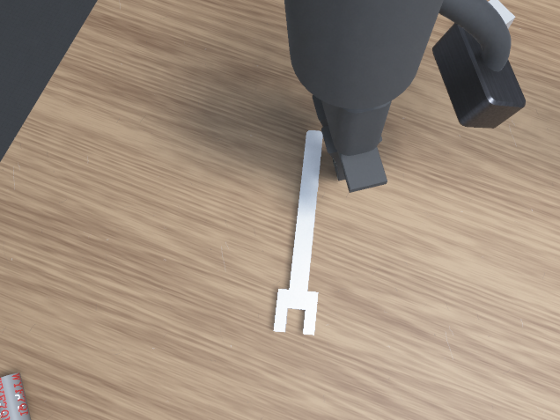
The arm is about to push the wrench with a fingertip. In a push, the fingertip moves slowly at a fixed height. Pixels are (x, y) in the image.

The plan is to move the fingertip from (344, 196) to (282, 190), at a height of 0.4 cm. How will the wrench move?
It slides, and turns counterclockwise by about 20° (seen from above).
